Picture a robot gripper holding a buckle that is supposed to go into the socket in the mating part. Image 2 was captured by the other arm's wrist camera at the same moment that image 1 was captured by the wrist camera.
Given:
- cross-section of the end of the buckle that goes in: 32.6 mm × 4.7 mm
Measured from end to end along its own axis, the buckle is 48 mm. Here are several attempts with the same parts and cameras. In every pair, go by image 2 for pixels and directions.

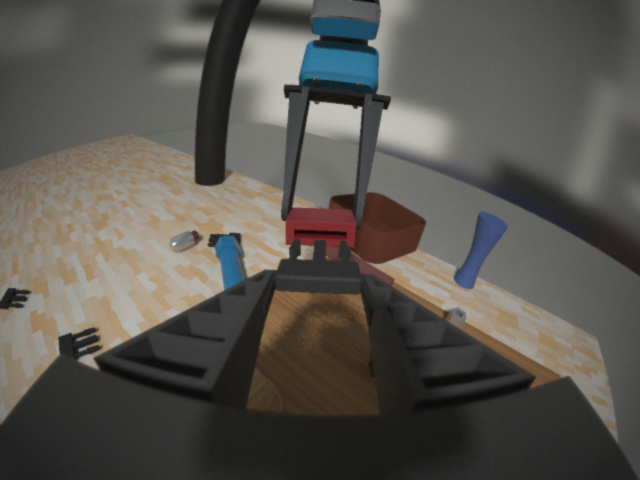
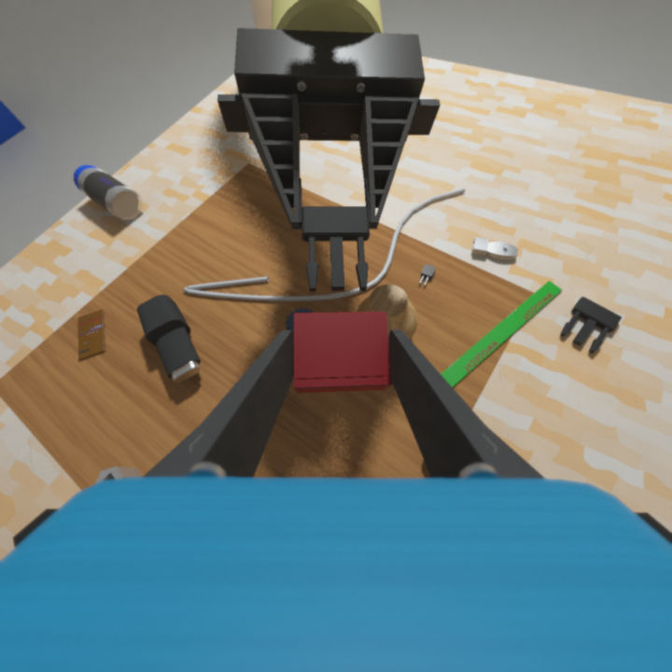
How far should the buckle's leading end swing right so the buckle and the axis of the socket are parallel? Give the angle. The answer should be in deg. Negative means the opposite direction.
0

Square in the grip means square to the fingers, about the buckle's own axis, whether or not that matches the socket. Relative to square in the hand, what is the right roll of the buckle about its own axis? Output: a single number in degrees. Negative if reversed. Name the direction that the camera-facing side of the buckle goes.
0
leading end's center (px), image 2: (338, 289)

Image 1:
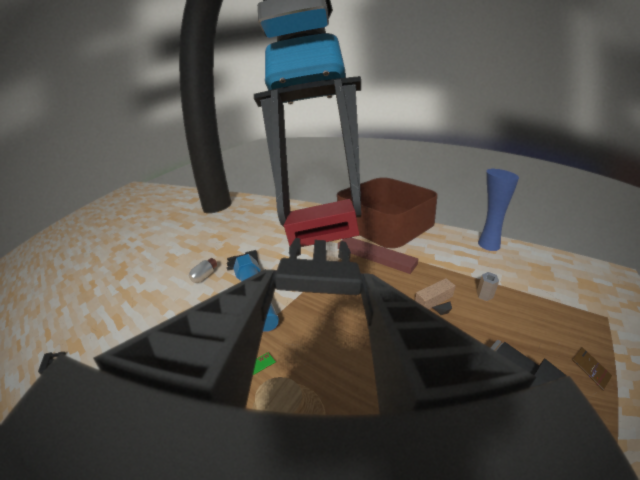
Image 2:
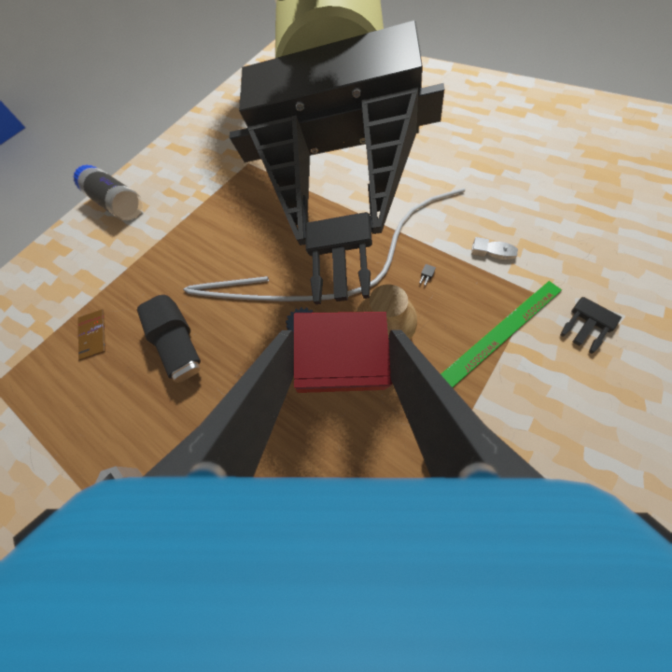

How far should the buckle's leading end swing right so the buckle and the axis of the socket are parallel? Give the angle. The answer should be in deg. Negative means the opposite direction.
0

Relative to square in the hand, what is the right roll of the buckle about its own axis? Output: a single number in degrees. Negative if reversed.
-2
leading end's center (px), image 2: (341, 299)

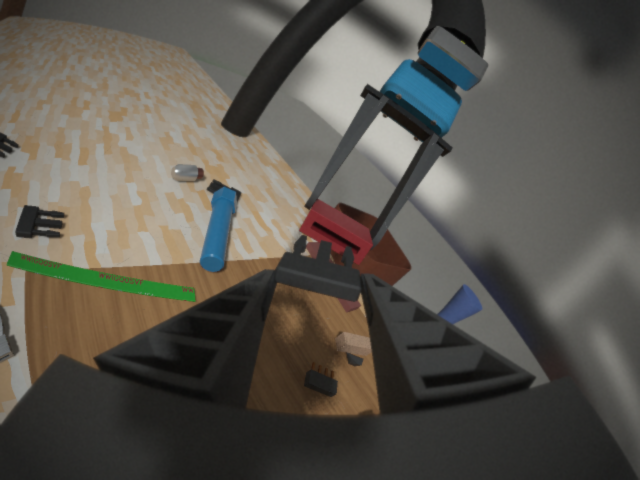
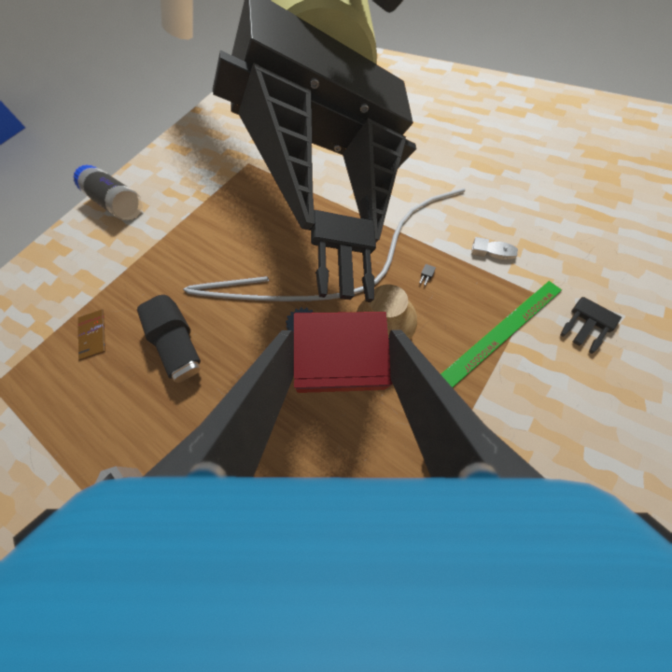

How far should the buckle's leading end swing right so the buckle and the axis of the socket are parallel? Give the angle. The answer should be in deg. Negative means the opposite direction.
0

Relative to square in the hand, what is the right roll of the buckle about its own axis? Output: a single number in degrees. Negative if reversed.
-11
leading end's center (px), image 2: (347, 298)
